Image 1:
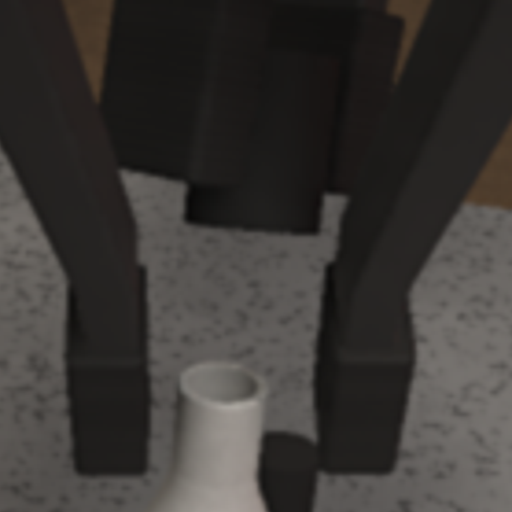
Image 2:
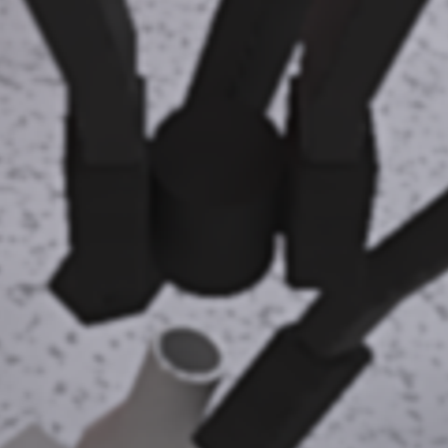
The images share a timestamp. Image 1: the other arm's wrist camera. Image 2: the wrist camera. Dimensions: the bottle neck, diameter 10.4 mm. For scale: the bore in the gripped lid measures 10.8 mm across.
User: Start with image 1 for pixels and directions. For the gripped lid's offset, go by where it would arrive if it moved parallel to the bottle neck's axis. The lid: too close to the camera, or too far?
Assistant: Too far
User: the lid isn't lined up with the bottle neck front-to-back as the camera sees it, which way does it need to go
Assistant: forward, toward the camera
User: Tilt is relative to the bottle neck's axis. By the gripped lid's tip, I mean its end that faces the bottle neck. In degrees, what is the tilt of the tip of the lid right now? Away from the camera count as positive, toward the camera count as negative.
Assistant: -22°
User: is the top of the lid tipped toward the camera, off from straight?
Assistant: no
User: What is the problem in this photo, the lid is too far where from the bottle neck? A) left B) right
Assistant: B
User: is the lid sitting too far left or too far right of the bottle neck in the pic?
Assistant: too far right
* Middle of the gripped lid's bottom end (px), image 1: (251,229)
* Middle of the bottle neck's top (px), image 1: (222,383)
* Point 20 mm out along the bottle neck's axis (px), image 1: (239,224)
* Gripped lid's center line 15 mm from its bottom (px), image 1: (265,89)
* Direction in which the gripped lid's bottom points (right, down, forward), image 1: [-0.08, 0.97, 0.21]
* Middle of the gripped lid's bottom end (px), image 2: (213,246)
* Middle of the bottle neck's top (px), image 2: (190,351)
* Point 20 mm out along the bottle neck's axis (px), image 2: (239,238)
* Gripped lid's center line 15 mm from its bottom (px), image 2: (217,170)
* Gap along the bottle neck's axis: 18.4 mm
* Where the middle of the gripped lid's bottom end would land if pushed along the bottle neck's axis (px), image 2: (169,350)
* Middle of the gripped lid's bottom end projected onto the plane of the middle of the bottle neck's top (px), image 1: (234,374)
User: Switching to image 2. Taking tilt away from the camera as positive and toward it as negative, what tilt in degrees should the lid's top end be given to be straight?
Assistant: +19°
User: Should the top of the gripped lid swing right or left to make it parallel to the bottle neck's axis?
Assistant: Right
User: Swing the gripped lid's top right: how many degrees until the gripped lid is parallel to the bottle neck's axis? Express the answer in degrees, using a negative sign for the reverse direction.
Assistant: 11
